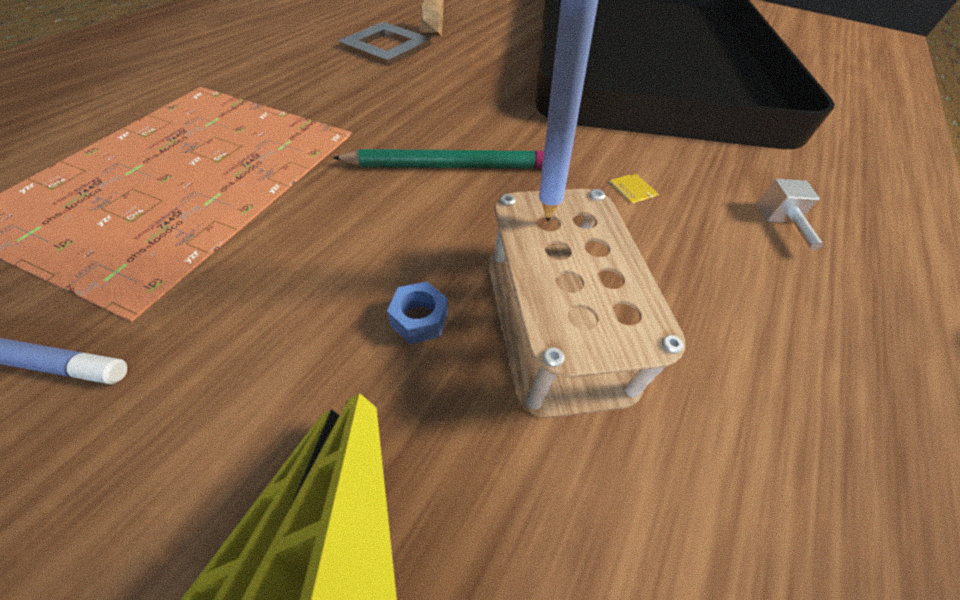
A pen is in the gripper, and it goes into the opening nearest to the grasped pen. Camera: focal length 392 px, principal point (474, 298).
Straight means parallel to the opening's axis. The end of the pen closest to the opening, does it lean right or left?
It leans right.
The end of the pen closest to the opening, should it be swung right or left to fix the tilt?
It should be swung left.
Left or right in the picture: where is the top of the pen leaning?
Left
